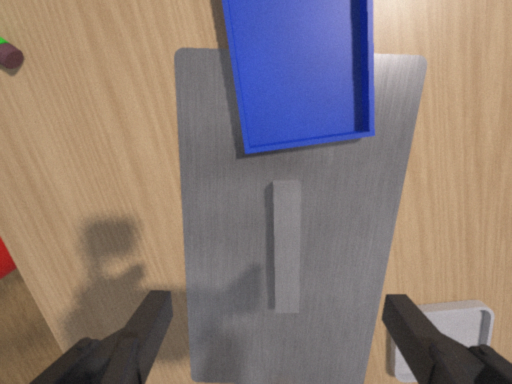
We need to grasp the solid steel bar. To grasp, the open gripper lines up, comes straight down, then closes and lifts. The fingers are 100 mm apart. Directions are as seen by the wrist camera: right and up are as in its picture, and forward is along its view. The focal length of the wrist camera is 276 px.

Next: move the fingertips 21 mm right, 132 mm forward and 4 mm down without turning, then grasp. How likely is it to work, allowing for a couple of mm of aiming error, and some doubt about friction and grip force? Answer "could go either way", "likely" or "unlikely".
could go either way
